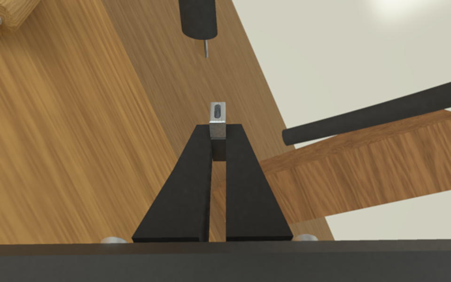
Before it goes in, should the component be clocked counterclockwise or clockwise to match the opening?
clockwise
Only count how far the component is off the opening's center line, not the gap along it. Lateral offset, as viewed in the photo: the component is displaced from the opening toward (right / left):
Left
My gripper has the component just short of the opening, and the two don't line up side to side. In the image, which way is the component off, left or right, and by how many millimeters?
Left, 4 mm
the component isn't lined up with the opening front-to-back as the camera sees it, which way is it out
back, away from the camera
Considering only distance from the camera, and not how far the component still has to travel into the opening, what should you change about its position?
Move it closer to the camera
